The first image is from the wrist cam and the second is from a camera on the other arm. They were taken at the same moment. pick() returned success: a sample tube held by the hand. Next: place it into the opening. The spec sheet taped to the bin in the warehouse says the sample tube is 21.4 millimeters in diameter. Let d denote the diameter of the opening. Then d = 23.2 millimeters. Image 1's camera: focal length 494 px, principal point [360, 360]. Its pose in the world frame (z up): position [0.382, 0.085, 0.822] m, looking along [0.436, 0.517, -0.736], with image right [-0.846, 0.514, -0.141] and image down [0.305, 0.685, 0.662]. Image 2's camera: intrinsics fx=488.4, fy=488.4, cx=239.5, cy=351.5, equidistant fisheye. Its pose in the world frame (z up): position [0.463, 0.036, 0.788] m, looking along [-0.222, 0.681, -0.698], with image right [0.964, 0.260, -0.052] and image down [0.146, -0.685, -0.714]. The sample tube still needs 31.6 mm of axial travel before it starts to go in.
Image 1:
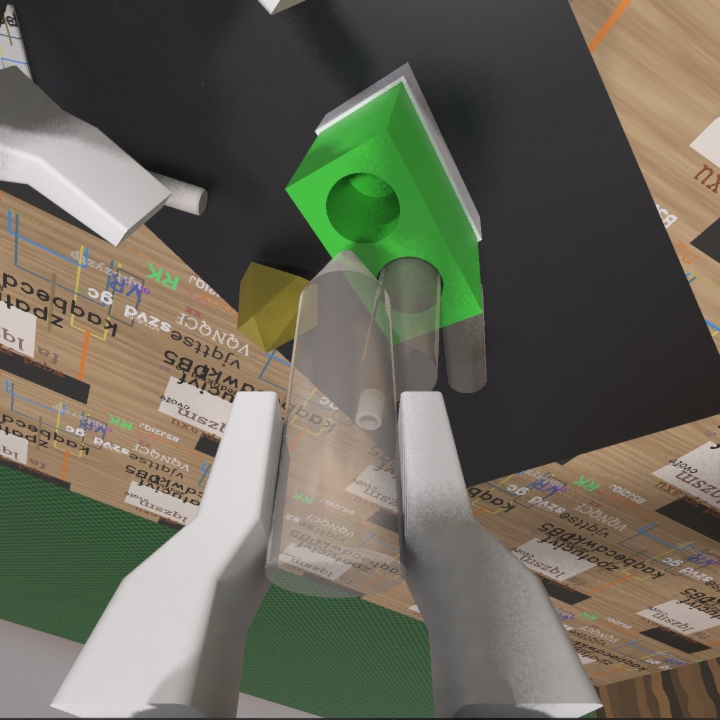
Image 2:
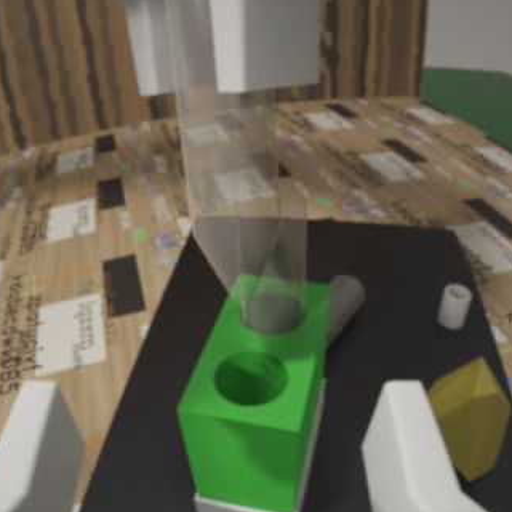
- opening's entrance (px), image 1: [362, 209]
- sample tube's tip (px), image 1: [346, 258]
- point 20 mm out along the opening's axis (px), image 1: [353, 241]
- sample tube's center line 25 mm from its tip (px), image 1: [344, 324]
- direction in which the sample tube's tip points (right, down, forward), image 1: [0.00, -0.73, 0.68]
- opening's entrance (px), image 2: [251, 377]
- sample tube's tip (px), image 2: [243, 297]
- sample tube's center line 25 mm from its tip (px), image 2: [235, 206]
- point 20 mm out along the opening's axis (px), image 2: [248, 328]
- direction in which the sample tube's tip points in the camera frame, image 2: [0.08, 0.82, 0.57]
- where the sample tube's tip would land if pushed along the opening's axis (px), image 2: [248, 379]
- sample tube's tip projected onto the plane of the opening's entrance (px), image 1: [362, 206]
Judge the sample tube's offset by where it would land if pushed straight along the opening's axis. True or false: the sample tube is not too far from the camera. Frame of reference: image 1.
True
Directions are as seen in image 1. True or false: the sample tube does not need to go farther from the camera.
False
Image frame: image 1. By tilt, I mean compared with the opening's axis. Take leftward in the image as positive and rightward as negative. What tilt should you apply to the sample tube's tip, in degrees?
-9°
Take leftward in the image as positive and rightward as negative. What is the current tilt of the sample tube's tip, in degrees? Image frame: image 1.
9°
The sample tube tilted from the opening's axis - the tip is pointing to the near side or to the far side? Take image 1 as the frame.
near side
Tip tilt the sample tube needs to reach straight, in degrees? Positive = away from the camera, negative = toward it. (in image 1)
+3°
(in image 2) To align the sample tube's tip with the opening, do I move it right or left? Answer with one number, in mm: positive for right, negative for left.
0.9
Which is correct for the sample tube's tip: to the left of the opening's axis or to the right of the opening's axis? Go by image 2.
left
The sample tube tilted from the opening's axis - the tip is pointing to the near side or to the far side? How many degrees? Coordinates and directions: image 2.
10 deg to the near side
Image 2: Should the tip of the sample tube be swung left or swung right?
It should be swung left.
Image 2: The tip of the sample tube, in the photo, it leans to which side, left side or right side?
right
